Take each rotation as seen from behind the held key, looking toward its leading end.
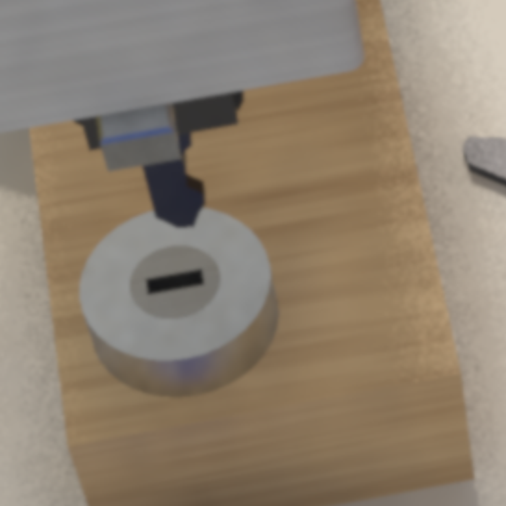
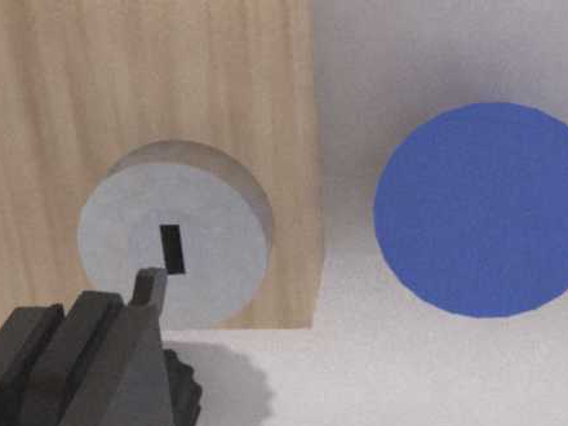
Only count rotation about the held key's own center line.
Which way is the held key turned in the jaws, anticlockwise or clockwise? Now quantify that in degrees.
Clockwise, 7°
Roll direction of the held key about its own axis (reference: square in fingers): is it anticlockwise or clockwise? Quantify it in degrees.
Clockwise, 7°
